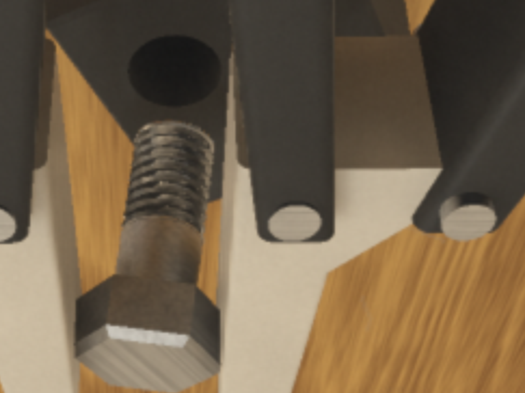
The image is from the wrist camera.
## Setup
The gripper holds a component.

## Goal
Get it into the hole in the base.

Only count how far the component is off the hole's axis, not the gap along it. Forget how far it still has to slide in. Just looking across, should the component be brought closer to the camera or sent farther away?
closer
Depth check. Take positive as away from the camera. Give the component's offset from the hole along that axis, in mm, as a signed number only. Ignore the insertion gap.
+3
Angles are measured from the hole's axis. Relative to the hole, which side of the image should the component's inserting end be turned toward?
Left
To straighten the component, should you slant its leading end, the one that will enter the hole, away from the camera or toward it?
away
